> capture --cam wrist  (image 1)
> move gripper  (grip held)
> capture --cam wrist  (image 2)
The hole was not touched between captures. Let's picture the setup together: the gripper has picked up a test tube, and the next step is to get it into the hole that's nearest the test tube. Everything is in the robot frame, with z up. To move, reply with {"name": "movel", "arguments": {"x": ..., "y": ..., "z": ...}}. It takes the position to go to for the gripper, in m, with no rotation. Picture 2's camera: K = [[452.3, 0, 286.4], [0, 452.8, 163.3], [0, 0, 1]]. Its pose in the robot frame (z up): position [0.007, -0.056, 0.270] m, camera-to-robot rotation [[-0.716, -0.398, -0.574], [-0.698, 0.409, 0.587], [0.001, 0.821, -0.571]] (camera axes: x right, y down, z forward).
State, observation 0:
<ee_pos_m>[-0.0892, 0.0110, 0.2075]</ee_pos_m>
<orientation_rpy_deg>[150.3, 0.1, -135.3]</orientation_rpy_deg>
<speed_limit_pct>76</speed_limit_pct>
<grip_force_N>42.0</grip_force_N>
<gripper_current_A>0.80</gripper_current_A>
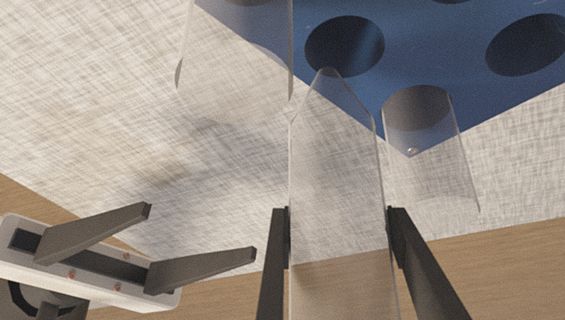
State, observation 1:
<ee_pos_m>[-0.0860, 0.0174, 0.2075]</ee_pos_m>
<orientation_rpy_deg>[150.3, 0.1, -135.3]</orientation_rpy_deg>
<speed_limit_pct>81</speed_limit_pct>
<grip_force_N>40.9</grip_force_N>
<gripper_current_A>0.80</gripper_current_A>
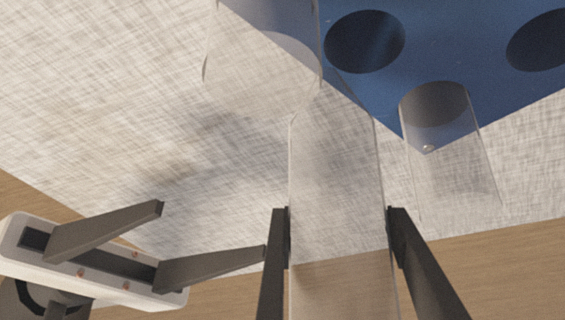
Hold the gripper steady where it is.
{"name": "movel", "arguments": {"x": -0.0860, "y": 0.0174, "z": 0.2075}}

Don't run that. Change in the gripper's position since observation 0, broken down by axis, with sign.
[0.0032, 0.0064, 0.0000]
